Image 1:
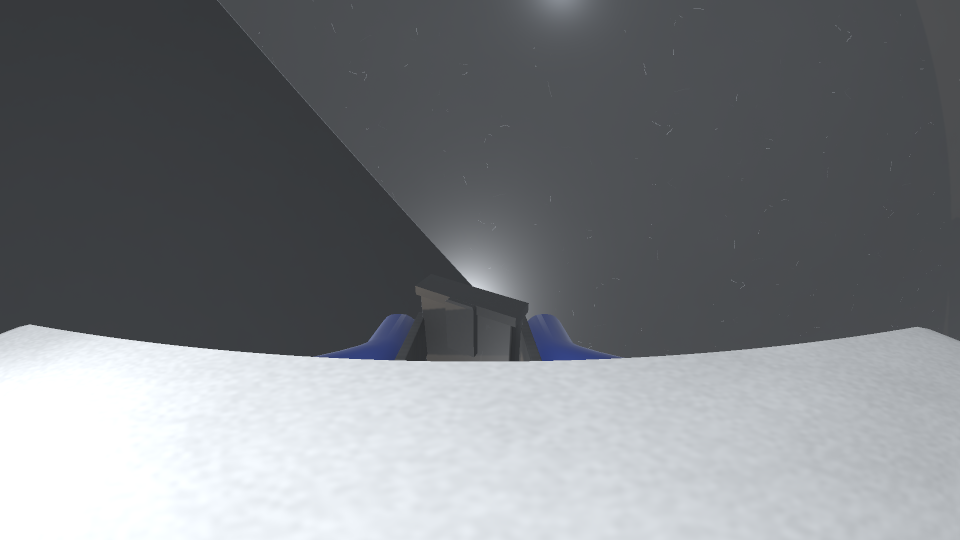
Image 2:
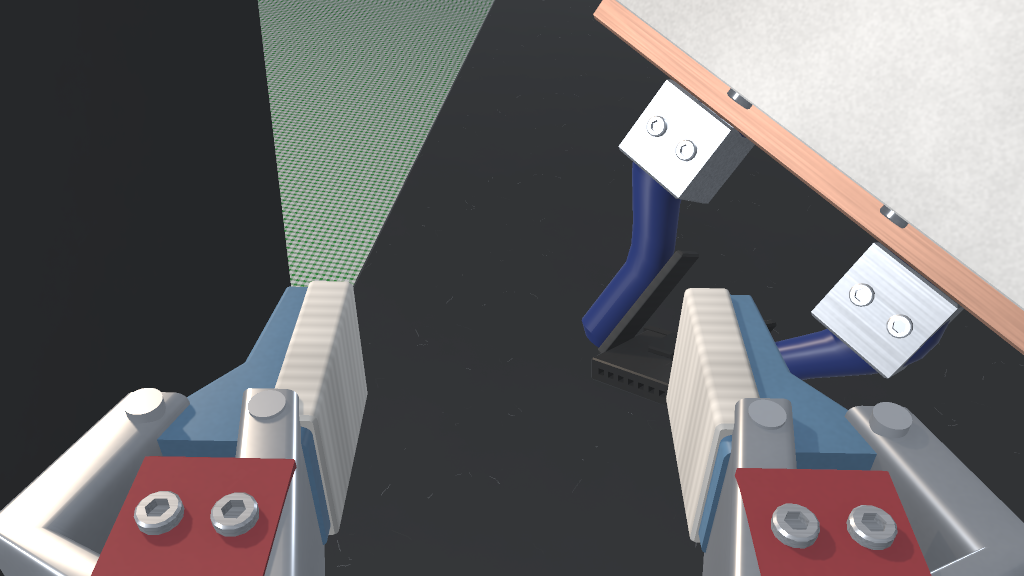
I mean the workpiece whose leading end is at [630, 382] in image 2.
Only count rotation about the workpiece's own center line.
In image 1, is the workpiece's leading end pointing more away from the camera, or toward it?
Away
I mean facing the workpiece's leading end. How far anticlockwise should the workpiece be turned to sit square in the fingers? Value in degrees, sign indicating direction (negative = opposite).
-30
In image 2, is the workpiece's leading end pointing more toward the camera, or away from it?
Toward
